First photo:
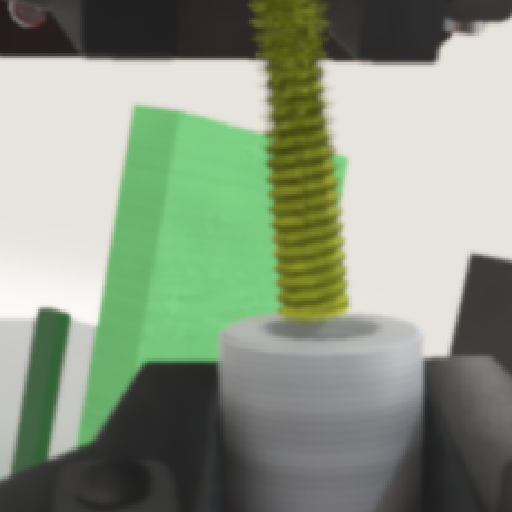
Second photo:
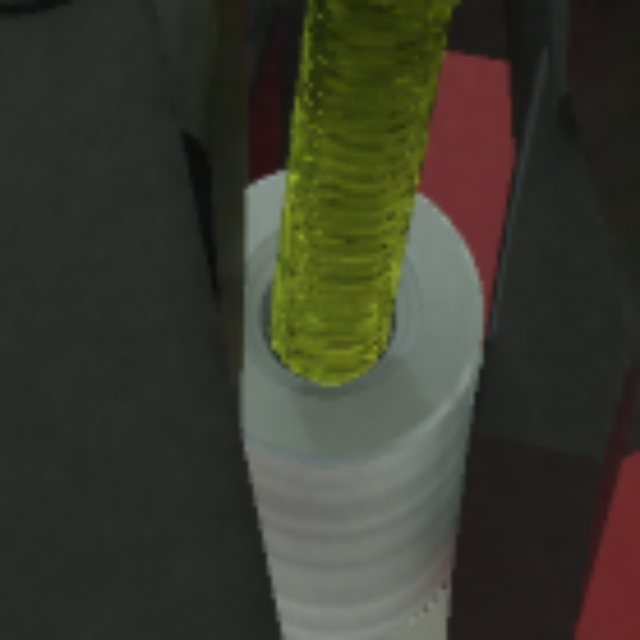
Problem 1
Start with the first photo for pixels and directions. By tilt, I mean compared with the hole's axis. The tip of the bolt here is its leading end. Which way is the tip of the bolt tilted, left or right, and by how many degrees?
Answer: Right, 4 degrees

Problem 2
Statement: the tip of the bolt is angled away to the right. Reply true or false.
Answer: true

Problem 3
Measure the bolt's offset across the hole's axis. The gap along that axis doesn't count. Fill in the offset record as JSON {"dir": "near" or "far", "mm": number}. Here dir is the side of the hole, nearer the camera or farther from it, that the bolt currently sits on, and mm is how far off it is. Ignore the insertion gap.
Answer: {"dir": "far", "mm": 1.8}

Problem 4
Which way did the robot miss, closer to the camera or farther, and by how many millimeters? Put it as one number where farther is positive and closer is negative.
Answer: +1.8 mm

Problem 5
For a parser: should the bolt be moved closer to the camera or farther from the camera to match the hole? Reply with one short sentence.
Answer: It should be moved closer to the camera.

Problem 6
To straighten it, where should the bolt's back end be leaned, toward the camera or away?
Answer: It should be leaned away from the camera.
